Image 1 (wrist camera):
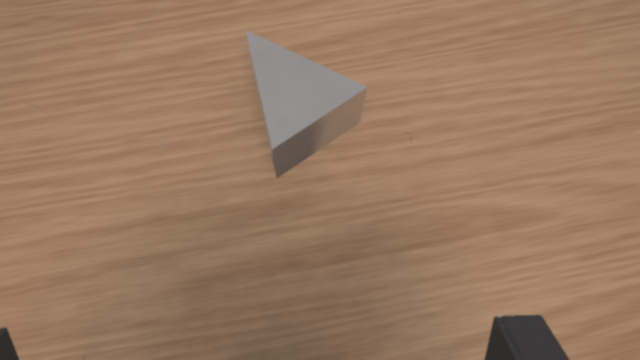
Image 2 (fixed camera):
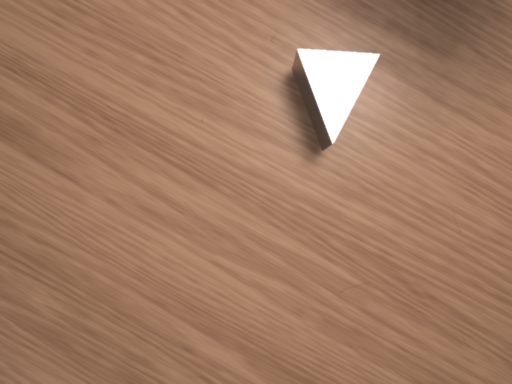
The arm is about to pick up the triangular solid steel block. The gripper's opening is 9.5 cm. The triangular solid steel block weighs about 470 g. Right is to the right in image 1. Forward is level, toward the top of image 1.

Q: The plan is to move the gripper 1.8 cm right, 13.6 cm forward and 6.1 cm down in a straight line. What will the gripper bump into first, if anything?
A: Nothing
